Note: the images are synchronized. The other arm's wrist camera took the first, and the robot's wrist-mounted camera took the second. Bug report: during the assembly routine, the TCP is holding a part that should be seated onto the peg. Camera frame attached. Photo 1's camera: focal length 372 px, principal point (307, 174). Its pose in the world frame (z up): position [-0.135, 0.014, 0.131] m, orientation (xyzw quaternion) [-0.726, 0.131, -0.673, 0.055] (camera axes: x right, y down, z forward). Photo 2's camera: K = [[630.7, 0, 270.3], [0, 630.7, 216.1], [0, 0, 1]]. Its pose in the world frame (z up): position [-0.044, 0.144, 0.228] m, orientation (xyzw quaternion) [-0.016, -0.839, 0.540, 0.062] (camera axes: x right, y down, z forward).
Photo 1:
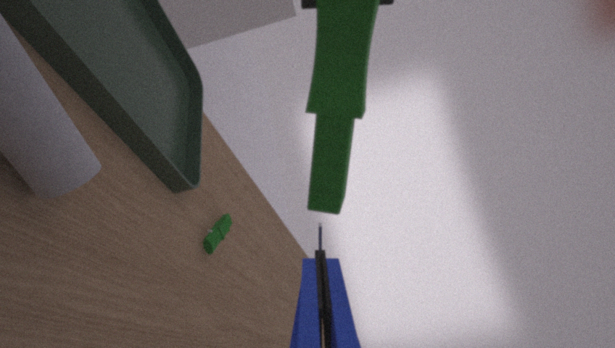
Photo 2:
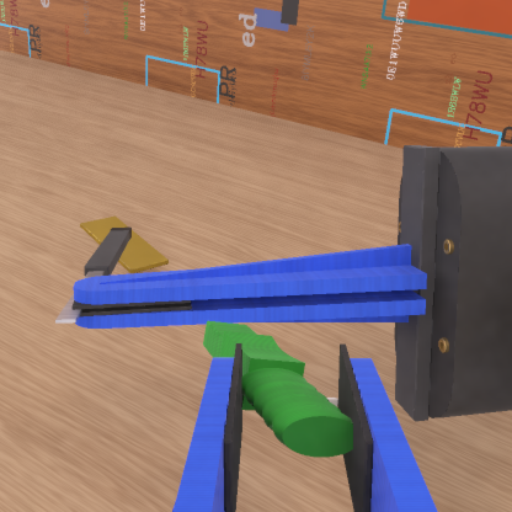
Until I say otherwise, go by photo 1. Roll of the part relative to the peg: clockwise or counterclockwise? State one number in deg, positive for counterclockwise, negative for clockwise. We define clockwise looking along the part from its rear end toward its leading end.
-11

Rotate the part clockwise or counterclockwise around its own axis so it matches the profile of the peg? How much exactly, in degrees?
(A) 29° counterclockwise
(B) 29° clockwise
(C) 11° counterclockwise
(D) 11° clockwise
C

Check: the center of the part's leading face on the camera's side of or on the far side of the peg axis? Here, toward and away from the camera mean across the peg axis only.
camera's side

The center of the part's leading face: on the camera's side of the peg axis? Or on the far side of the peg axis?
camera's side

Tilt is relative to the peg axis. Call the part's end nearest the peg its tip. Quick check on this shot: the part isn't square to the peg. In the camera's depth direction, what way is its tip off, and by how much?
Away from the camera, 11°

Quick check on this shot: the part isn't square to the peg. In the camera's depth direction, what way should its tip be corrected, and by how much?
Toward the camera, 11°

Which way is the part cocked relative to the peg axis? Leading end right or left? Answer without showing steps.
left

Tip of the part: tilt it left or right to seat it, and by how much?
Right by 5°

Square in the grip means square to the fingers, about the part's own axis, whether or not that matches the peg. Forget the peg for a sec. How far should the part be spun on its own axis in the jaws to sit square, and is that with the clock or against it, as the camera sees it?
10 degrees against the clock

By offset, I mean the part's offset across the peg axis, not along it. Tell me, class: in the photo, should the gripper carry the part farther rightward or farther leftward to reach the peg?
It should carry it farther leftward.

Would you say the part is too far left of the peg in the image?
No
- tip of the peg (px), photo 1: (320, 224)
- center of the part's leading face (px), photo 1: (327, 203)
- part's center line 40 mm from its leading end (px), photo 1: (348, 7)
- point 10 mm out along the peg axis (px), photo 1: (320, 196)
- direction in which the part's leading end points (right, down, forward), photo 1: [-0.09, 0.95, 0.31]
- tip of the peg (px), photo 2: (65, 321)
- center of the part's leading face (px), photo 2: (225, 335)
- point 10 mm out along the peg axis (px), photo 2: (58, 332)
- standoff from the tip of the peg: 16.8 mm
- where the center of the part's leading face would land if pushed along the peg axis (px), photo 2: (222, 315)
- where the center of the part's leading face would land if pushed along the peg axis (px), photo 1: (326, 275)
